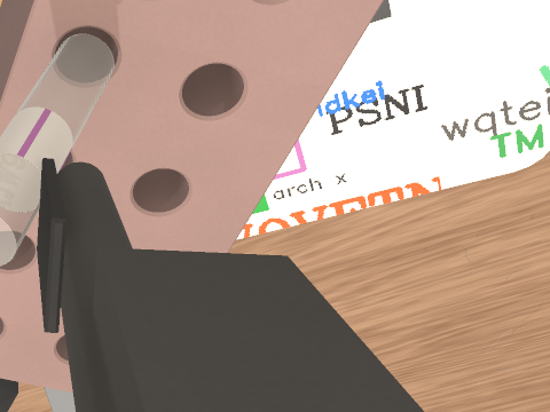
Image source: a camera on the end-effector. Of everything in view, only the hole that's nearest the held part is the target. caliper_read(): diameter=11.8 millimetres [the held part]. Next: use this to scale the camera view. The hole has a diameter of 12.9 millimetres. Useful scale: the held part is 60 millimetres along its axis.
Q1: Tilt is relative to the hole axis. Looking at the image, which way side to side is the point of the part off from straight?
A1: Right

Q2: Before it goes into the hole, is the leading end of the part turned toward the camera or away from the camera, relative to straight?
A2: away

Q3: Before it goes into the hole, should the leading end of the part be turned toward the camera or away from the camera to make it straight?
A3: toward

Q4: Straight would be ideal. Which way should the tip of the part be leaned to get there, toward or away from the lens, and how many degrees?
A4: Toward the lens, 4°

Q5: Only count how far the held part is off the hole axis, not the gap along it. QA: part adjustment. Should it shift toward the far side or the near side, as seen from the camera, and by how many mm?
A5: Far side, 0.8 mm
